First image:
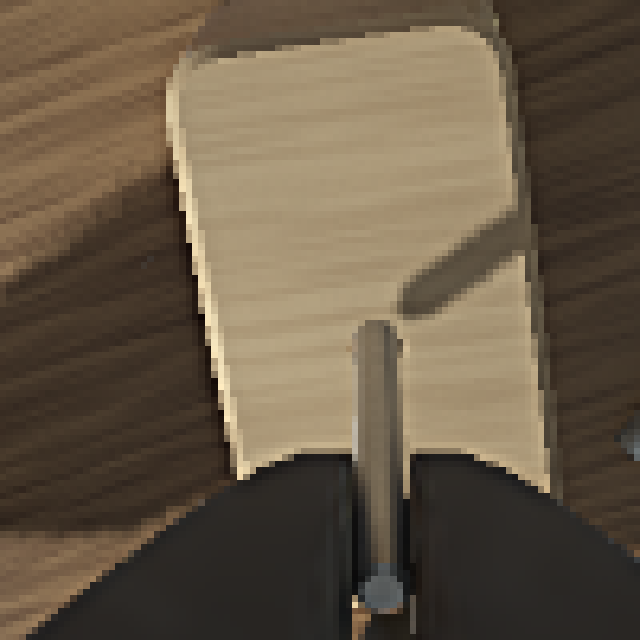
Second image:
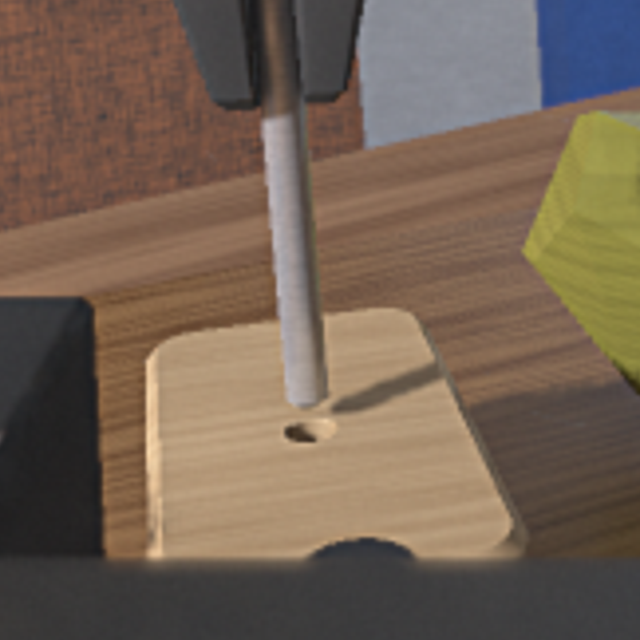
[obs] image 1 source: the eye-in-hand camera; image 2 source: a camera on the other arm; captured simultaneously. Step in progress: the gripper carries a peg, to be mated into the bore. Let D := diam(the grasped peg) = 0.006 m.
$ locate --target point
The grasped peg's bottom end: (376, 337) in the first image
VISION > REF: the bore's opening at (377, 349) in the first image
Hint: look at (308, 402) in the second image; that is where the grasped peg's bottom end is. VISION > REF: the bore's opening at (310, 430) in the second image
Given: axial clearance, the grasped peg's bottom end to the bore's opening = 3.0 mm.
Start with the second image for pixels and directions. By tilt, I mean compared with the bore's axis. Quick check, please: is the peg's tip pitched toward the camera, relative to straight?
No
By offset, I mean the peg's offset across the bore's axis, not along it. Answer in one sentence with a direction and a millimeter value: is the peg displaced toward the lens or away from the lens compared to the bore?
It is displaced 2.8 mm away from the lens.
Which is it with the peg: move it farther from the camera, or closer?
Move it closer to the camera, 2.8 mm.
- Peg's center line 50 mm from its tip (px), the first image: (380, 514)
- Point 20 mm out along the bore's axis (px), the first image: (378, 406)
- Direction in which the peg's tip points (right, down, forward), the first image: [-0.01, -0.46, 0.89]
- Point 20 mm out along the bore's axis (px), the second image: (298, 295)
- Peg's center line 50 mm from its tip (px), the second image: (279, 60)
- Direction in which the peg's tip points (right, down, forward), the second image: [0.06, 0.97, 0.23]
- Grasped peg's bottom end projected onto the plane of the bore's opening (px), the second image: (310, 421)
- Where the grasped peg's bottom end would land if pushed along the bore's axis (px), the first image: (376, 329)
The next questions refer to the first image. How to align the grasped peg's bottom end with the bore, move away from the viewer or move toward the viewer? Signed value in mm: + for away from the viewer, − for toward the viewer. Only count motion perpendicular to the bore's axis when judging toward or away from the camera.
2.8
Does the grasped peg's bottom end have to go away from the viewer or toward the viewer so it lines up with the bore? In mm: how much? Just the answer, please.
Away, 2.8 mm
